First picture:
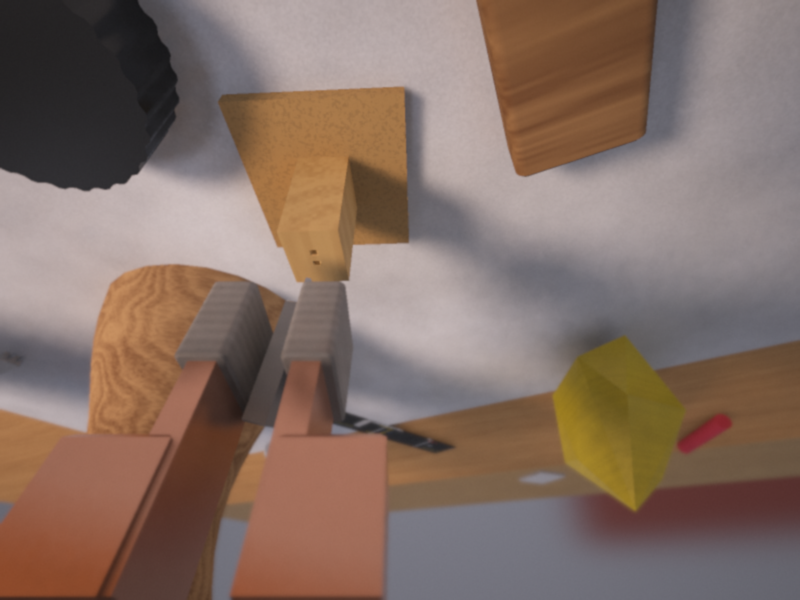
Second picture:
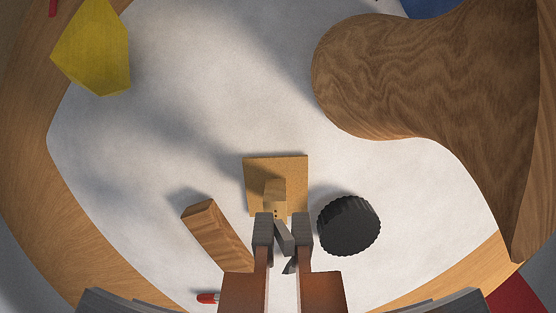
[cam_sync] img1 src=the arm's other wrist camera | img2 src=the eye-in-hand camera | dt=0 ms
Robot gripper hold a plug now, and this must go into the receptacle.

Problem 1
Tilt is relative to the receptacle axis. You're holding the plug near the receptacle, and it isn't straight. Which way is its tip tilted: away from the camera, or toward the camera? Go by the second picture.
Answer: away
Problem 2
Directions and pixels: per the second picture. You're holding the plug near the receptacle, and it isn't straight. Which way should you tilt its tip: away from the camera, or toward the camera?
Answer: toward
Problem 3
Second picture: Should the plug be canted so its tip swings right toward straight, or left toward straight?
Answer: Right
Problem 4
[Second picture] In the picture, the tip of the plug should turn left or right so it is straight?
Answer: right
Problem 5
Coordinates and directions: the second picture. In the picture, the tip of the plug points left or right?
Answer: left
